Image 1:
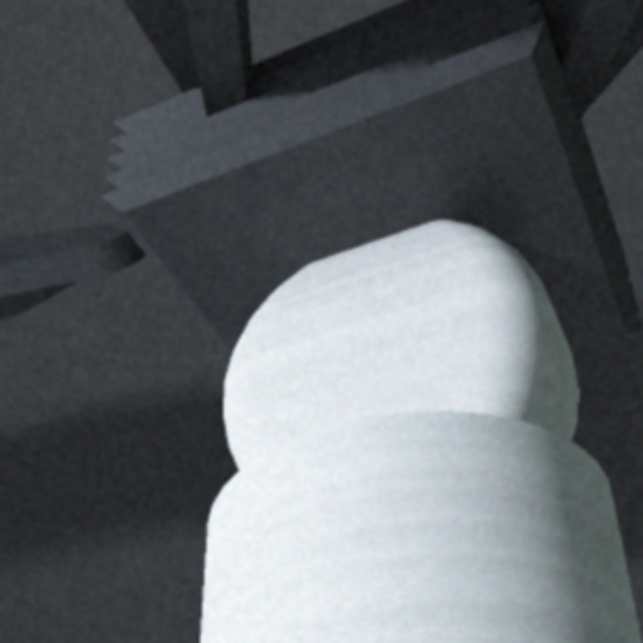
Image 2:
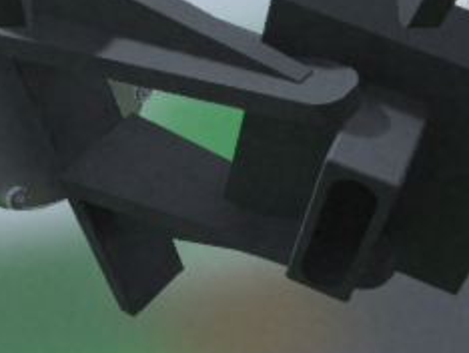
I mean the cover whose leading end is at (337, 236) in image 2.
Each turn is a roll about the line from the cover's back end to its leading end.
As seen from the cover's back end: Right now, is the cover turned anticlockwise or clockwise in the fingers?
Anticlockwise
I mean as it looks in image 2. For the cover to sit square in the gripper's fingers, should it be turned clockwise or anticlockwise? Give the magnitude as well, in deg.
Anticlockwise, 25°
